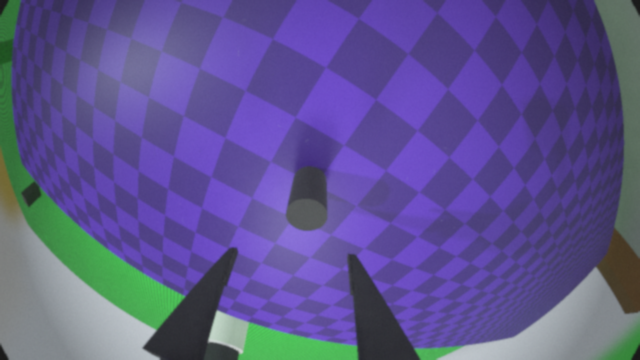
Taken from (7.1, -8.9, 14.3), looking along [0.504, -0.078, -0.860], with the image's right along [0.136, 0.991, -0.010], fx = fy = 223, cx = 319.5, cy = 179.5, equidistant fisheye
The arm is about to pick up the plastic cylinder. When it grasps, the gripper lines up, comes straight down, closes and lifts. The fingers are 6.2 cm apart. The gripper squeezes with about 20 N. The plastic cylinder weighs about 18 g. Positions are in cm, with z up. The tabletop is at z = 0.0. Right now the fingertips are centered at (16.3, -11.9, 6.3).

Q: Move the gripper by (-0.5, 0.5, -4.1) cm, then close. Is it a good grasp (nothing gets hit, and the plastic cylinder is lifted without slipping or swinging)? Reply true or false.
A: true

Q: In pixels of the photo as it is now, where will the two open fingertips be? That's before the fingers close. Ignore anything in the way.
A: (259, 200) and (349, 204)
